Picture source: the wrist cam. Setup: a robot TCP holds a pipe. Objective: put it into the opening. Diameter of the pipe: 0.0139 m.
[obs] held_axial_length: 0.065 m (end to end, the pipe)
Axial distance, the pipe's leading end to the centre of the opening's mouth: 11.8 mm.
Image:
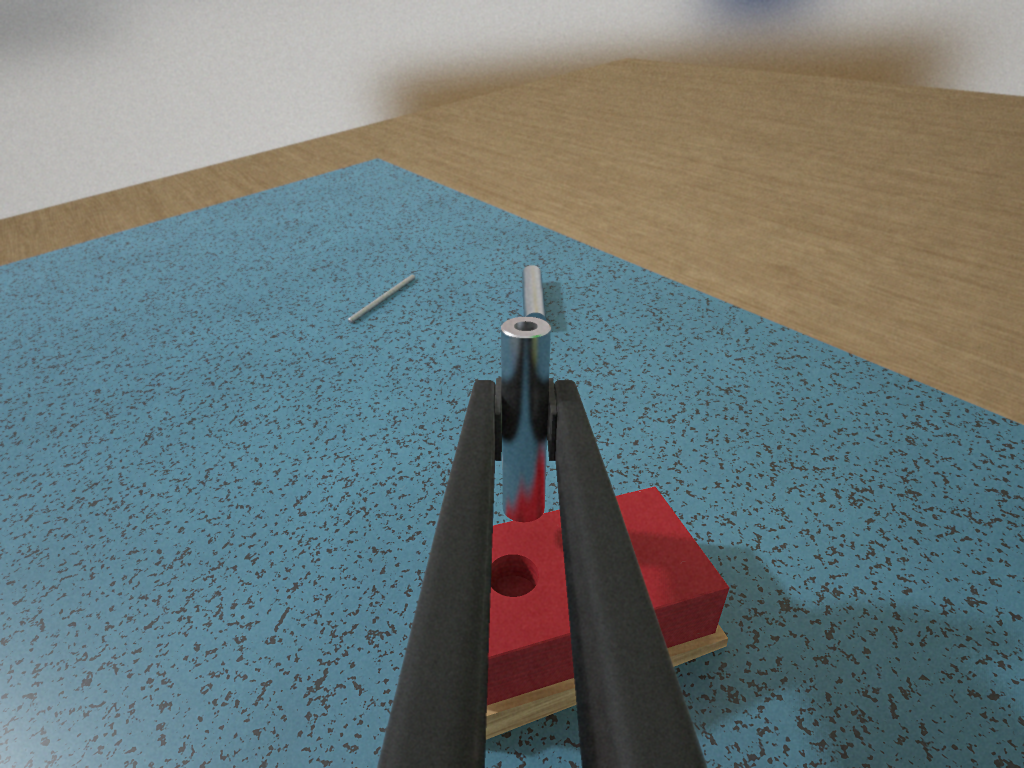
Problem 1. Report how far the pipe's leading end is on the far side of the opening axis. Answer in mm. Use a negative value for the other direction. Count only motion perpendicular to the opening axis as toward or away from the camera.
17.6
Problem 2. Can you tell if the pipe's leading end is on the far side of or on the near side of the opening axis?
Far side
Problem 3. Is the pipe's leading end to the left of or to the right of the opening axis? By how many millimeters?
3.2 mm right
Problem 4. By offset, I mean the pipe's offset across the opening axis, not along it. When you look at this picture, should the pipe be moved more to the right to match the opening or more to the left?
left
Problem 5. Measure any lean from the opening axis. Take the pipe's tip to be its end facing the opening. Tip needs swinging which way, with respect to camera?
Away from the camera.
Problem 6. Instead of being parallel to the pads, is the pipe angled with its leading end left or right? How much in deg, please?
0°
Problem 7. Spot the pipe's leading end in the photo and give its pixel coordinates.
[523, 507]
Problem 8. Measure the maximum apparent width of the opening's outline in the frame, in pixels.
52
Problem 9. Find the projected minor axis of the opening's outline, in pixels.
42
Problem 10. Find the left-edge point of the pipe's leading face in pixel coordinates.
[502, 507]
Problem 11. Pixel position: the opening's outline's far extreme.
[513, 554]
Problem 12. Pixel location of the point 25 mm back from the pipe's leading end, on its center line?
[524, 445]
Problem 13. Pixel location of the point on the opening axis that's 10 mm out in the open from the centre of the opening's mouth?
[513, 553]
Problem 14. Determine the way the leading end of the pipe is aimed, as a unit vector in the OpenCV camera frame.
[0.00, 0.87, 0.49]
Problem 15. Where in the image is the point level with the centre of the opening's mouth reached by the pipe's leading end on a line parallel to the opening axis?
[523, 532]
